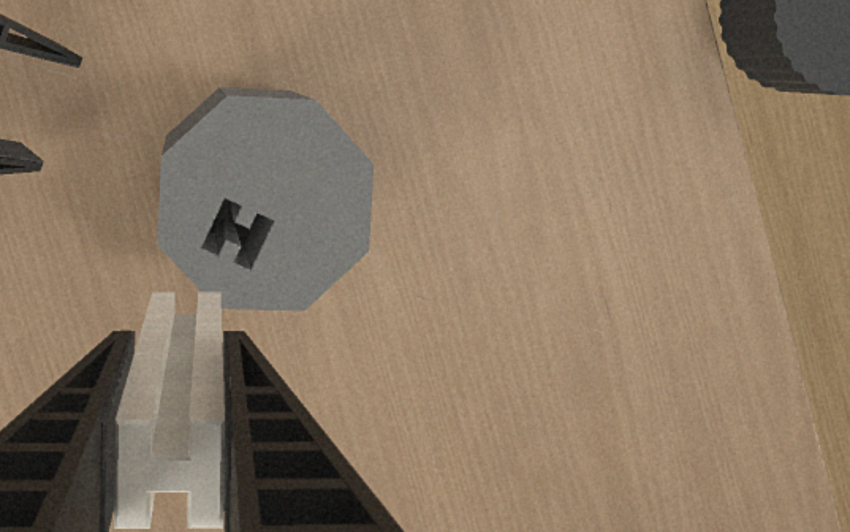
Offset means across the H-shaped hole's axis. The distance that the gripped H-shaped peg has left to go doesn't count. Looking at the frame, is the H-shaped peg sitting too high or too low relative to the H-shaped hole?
Too low

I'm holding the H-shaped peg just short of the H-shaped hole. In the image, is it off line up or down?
down

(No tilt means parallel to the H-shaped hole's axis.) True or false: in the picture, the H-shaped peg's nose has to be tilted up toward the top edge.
True

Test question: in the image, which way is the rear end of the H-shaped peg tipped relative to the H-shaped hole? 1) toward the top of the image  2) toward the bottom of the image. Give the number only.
1

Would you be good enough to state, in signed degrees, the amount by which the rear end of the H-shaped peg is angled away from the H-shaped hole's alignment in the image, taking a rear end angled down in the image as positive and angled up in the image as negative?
-2°

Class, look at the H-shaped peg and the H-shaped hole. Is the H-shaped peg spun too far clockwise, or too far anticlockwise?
anticlockwise

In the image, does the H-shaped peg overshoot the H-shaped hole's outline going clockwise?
No.

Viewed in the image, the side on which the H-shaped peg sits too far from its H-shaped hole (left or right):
Left

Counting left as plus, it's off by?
15 mm

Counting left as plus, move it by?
-15 mm

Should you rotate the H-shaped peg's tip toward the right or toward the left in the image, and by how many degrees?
Toward the left, 2°
